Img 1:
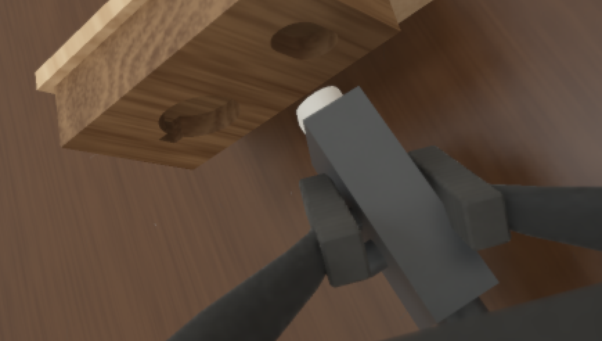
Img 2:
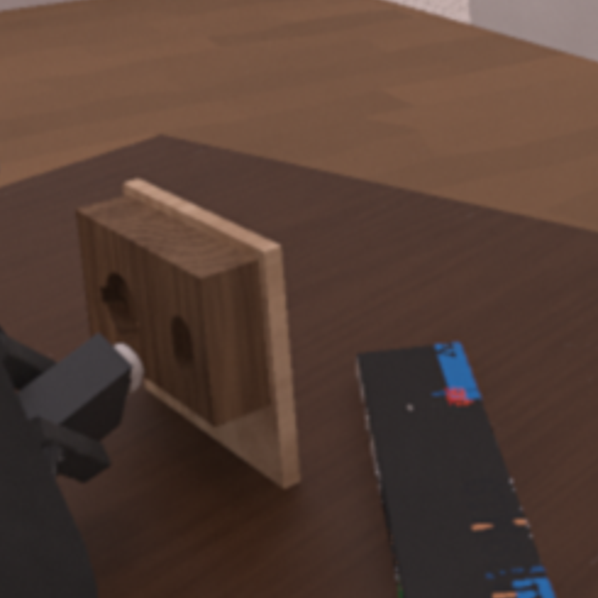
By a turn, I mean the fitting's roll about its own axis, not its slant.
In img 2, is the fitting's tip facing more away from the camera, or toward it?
away

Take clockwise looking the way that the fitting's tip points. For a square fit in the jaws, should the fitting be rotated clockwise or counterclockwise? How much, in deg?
clockwise, 2°
